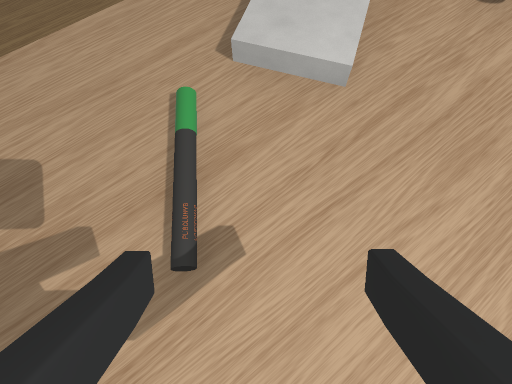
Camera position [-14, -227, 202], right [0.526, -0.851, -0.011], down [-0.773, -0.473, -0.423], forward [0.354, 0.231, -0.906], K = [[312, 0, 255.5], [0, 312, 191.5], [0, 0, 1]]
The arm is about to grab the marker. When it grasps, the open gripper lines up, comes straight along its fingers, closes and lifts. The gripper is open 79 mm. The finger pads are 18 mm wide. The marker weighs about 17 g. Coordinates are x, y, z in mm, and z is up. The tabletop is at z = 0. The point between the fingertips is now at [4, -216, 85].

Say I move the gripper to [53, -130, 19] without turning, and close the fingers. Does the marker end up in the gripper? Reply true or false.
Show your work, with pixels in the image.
Open fingertips: [131, 162] and [247, 161]
Their height above the table: 19 mm
Way in: clear.
The fingers overlap it by 4 mm from their tips.
They meet a corner or a slope.
That's too steep for friction to hold.
Answer: false

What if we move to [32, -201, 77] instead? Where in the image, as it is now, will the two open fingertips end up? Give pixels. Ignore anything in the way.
[173, 204] and [354, 202]
